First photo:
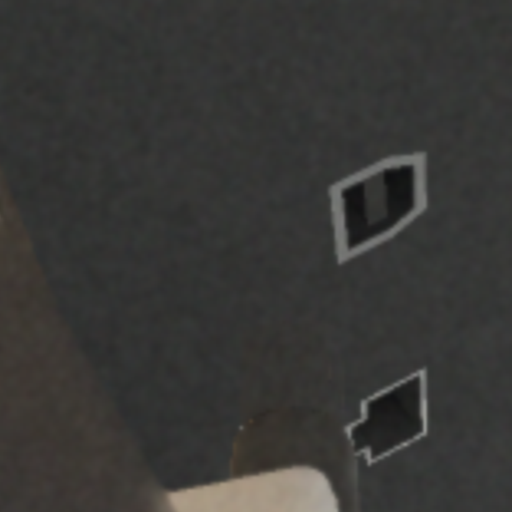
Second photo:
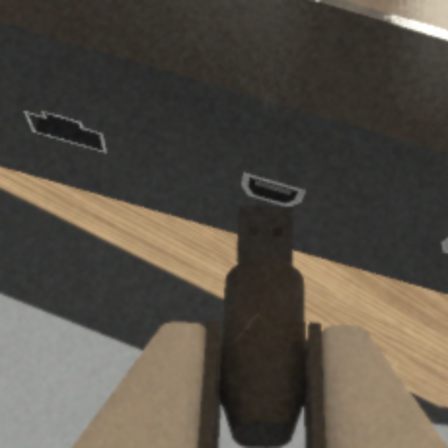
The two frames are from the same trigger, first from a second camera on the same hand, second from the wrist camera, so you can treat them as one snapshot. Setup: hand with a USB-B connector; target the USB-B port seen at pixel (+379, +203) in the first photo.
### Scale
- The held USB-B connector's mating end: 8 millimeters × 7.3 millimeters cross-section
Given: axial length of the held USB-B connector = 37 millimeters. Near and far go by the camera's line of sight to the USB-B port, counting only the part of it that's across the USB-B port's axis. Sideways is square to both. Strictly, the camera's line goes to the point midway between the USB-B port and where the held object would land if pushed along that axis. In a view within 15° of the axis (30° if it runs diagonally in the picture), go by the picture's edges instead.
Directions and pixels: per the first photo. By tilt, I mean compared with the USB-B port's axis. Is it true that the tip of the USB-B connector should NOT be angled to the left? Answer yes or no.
no

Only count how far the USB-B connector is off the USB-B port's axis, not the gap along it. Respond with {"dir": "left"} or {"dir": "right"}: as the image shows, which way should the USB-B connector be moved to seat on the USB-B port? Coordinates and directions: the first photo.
{"dir": "right"}

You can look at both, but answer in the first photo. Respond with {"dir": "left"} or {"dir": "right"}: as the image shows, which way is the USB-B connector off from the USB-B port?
{"dir": "left"}

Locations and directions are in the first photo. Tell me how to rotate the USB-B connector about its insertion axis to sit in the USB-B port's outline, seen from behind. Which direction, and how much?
Clockwise, 9.1 degrees

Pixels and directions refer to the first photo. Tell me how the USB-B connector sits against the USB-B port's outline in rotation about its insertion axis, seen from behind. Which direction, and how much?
Counterclockwise, 9.1 degrees

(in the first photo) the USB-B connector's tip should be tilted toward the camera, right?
yes

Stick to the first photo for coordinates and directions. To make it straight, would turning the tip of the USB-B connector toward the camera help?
Yes

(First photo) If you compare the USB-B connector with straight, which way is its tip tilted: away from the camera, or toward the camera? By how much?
Away from the camera, 20.0 degrees
